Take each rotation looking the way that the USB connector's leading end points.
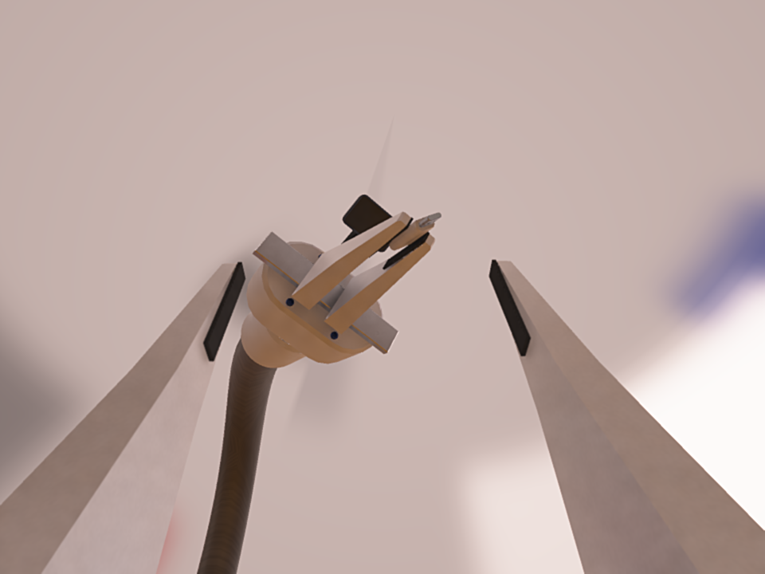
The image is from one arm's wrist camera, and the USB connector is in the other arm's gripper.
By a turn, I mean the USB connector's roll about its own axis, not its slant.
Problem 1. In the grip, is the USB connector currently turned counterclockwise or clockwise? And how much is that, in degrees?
30° counterclockwise
